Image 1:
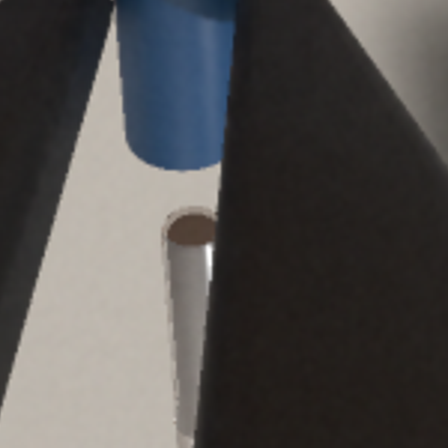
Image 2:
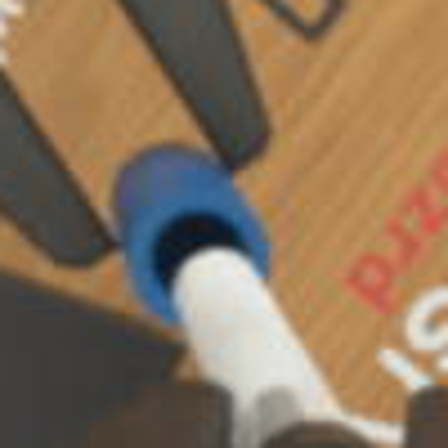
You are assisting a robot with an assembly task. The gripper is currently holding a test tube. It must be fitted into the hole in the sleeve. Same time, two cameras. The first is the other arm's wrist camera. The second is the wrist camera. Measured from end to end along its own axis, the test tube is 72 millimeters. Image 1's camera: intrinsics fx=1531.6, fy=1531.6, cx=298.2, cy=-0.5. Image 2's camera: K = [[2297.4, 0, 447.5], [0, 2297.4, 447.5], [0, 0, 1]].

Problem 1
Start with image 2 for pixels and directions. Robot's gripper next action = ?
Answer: It's lined up and straight, so slide it straight in.
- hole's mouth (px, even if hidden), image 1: [185, 131]
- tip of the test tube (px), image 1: [193, 225]
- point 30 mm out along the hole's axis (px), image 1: [195, 310]
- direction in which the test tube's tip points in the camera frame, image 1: [-0.01, -0.82, -0.57]
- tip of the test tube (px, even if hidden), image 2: [217, 292]
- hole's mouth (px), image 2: [200, 261]
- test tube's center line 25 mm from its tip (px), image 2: [247, 351]
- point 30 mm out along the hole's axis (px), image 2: [229, 325]
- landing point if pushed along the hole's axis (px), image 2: [203, 261]
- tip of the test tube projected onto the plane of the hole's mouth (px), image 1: [188, 130]
